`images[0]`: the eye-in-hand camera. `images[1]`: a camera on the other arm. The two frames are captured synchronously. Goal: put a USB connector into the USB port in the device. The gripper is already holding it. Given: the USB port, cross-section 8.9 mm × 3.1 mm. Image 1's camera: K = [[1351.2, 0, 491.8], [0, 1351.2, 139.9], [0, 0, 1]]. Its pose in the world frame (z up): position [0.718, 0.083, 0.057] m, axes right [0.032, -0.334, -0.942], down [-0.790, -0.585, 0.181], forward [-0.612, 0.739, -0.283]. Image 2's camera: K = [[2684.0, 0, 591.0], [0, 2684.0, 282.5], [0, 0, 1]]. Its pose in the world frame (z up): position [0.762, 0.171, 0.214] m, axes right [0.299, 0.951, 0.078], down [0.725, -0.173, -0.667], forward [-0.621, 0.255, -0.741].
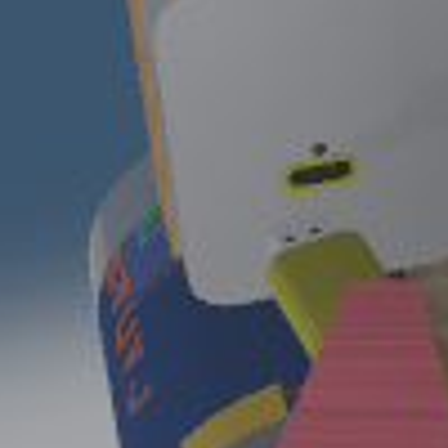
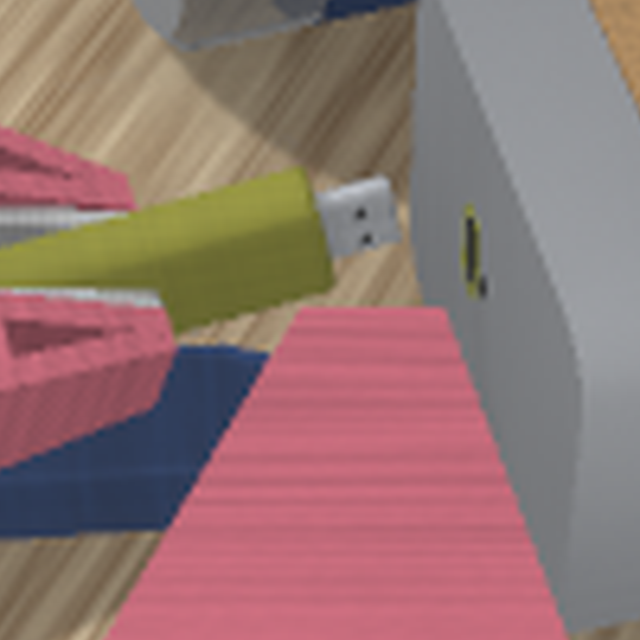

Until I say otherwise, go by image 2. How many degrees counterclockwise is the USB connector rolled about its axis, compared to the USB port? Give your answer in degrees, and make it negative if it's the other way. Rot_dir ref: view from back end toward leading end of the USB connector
-1
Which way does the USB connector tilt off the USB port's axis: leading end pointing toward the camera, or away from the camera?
toward
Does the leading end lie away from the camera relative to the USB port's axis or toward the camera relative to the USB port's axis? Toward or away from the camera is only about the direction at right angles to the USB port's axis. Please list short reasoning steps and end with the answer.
Image 2: leading end at [394, 207], USB port at [471, 252]
Image 1: leading end at [293, 226], USB port at [320, 173]
Let g be the gap along the axis, d the offset away from image 2's camera, and s the offset downward in image 2
s ≈ -5.4 mm
In image 2 it looks 6.2 mm out along the axis: 0.98 g + 0.21 d = 6.2
In image 1 it looks -5.9 mm across the axis (right is positive): 0.56 d + 0.83 s = -5.9
Solving: g = 6.9 mm, d = -2.5 mm
=> toward
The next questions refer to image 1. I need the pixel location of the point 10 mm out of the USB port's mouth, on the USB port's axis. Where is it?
[339, 219]
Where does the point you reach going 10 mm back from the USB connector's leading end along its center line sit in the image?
[323, 273]
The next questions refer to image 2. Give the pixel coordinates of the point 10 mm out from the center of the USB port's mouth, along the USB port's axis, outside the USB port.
[368, 271]
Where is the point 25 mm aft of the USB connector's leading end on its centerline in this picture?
[130, 280]
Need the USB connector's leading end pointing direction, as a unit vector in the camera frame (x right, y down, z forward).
[0.96, -0.27, 0.12]
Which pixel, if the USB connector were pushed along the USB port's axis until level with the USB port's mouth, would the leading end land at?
[467, 195]
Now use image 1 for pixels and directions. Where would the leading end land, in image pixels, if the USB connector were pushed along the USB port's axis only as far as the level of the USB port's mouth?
[281, 194]
